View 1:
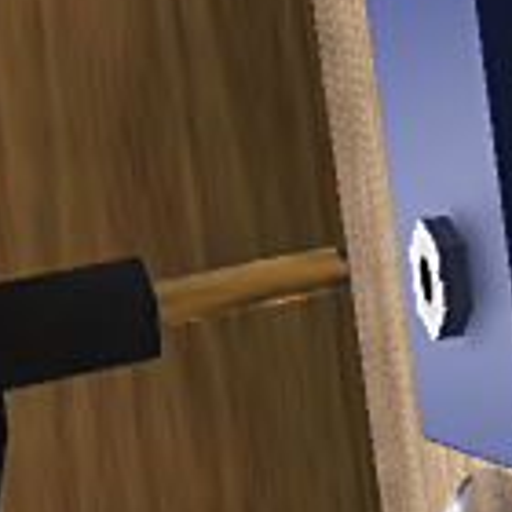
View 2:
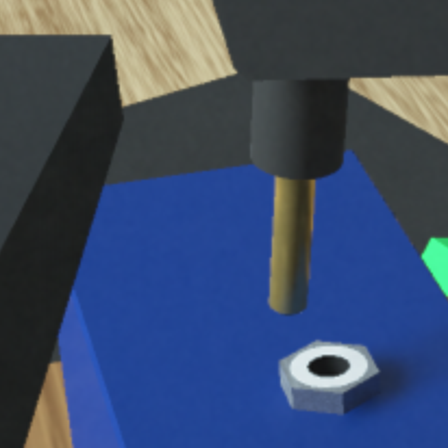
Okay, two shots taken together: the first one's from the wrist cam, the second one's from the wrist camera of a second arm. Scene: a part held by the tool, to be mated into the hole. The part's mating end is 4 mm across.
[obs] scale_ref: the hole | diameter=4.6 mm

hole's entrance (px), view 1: [426, 279]
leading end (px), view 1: [342, 267]
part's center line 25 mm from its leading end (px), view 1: [67, 323]
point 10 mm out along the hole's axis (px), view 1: [316, 294]
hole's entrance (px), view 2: [328, 366]
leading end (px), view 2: [288, 308]
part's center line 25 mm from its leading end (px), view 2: [300, 94]
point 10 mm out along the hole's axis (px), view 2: [324, 284]
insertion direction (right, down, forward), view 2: [-0.02, 0.86, 0.51]
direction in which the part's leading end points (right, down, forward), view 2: [-0.13, 0.84, 0.53]
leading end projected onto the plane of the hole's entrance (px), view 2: [291, 362]
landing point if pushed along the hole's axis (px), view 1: [414, 257]
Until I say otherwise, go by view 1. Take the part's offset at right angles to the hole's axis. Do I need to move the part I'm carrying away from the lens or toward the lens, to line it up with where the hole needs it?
I need to move it toward the lens.
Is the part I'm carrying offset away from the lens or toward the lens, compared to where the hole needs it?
It's offset away from the lens.
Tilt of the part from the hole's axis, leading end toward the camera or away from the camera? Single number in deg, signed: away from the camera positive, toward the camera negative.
5
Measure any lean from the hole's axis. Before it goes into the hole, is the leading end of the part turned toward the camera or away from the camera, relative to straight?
away
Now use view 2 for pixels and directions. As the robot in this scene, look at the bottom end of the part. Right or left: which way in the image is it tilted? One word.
left
